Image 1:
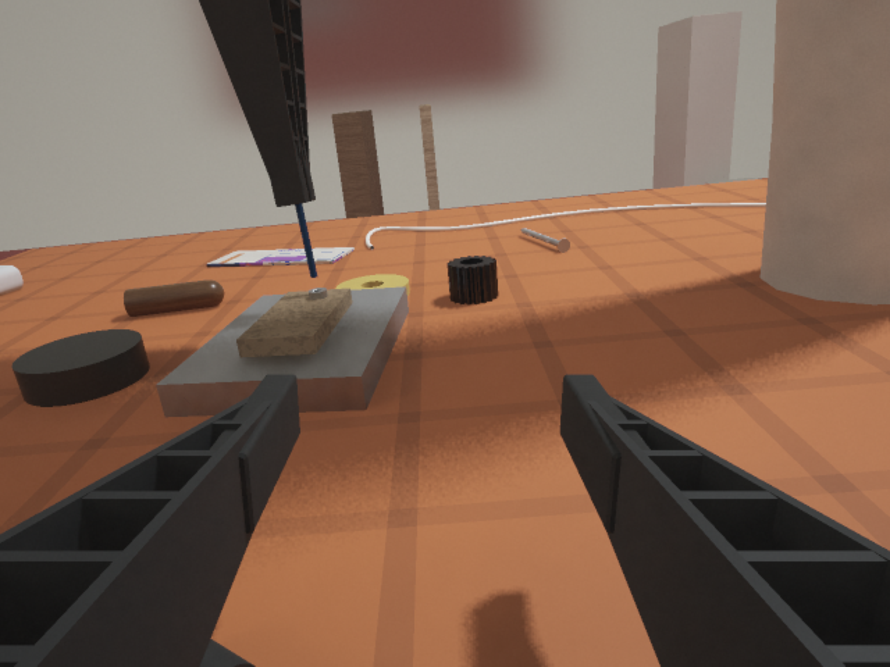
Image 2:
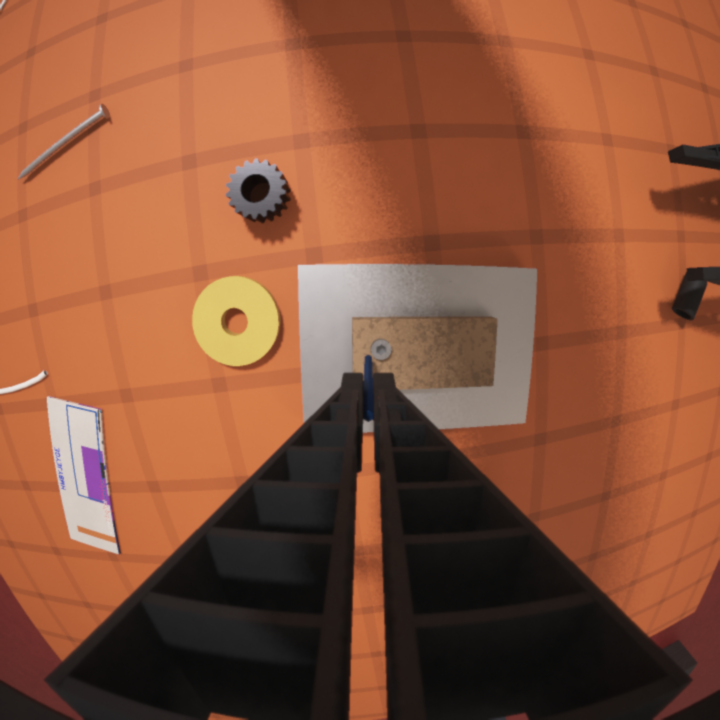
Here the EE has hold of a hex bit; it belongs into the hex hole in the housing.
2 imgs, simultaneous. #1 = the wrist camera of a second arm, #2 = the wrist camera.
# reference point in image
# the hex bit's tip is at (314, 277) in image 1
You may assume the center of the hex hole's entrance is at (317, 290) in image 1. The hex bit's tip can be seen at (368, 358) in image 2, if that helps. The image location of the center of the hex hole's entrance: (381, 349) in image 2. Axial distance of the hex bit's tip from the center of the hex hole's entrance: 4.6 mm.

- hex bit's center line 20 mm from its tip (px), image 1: (305, 234)
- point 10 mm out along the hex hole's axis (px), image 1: (313, 268)
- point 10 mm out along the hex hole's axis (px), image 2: (384, 355)
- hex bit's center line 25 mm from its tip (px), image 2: (368, 380)
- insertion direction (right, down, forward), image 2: [-0.08, -0.21, 0.97]
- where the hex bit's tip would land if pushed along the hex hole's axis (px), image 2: (367, 355)
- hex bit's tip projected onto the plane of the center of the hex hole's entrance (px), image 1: (315, 286)

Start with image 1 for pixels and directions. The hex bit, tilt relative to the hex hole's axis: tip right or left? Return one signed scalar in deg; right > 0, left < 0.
3

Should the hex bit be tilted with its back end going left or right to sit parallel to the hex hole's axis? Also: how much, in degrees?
3 degrees right

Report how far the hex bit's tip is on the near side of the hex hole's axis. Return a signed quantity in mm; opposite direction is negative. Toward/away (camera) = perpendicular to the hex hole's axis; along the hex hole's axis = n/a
-6

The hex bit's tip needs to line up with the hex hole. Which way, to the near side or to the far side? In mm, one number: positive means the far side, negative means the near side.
-6

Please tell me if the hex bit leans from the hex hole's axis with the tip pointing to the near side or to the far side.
near side

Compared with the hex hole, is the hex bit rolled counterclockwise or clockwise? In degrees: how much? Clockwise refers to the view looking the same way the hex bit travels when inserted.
Unclear from this view: somewhere between 25 degrees clockwise and 4 degrees counterclockwise. A closer look or another angle would help.

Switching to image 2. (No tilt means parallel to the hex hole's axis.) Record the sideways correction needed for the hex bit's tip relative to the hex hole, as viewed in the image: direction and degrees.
Left, 4°

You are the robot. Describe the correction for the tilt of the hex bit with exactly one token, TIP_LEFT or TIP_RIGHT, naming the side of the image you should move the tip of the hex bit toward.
TIP_LEFT

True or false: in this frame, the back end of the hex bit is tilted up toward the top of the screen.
False
